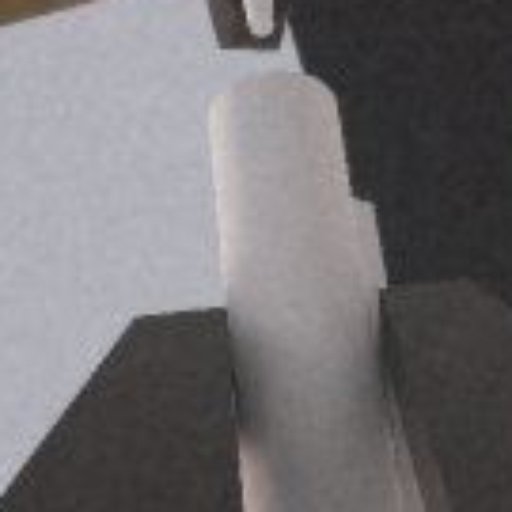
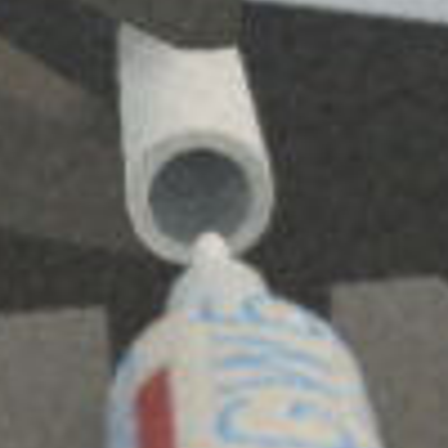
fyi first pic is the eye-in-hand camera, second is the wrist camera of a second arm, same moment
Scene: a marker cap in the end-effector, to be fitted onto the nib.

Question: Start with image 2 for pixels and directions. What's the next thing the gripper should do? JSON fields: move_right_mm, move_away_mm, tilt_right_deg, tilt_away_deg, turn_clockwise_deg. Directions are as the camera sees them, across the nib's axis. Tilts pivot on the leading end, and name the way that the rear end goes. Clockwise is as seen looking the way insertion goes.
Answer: {"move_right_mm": 0.0, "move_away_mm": 0.0, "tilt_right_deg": 0, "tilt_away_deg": 0, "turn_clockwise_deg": 0}
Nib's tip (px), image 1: x=262, y=27
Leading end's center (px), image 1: x=272, y=111
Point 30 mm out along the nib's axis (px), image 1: x=297, y=304
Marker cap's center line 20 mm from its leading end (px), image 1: x=297, y=304
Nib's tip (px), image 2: x=209, y=248
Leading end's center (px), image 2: x=200, y=197
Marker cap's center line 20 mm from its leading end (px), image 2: x=187, y=114
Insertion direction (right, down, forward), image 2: [0.08, 0.22, -0.97]
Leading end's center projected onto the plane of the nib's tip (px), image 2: x=209, y=248
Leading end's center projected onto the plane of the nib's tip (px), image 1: x=261, y=27
